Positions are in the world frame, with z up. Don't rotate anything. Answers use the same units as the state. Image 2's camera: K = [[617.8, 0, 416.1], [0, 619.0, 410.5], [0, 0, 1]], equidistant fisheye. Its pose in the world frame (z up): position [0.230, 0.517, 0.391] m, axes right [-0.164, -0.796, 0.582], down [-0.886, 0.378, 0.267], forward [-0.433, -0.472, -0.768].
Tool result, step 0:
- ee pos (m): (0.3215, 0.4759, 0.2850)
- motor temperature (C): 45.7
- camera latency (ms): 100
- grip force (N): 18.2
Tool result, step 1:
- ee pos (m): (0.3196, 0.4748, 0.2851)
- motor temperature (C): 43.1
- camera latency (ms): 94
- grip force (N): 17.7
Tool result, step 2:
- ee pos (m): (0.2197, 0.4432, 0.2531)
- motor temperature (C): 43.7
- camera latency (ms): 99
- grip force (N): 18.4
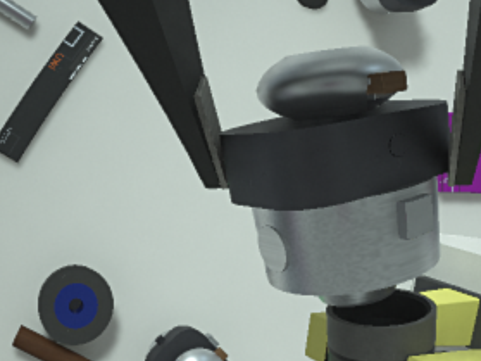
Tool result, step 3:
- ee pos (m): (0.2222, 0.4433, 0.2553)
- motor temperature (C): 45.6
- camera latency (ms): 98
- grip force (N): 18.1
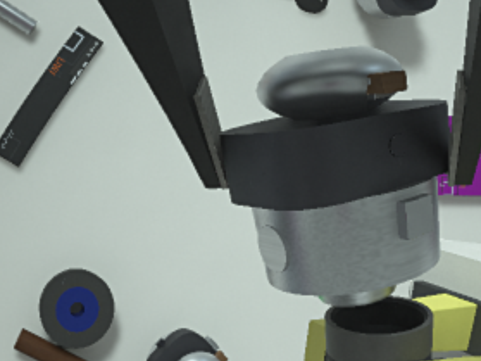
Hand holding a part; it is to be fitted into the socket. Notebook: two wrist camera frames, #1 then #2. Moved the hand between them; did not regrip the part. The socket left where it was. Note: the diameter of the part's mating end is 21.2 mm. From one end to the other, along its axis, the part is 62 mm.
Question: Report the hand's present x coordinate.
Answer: 0.2222 m
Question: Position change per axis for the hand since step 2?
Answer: (0.0025, 0.0001, 0.0022)
